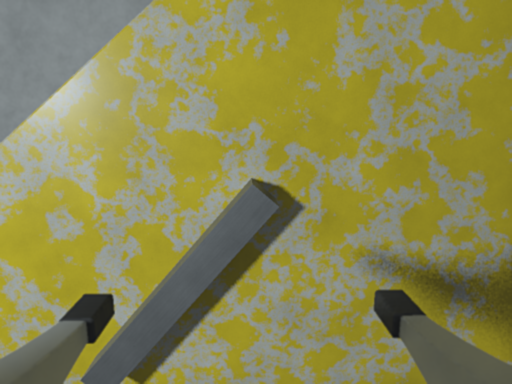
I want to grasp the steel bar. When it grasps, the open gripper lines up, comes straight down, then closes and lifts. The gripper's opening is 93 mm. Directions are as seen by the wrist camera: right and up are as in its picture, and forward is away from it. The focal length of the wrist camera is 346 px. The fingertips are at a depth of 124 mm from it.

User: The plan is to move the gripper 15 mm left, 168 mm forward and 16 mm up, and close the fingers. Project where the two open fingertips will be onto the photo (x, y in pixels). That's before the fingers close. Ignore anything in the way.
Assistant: (178, 220) and (289, 219)

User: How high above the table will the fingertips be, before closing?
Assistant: 10 mm

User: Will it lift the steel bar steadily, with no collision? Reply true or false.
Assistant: false
